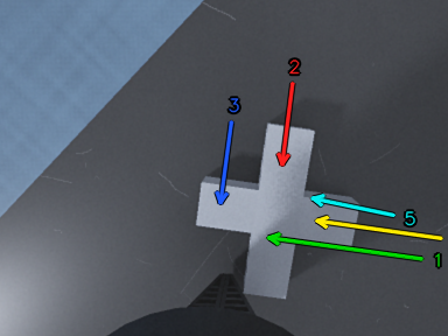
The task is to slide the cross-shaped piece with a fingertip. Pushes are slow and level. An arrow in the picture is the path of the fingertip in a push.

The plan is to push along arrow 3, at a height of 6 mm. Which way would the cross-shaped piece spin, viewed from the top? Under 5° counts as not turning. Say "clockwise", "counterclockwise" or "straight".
counterclockwise
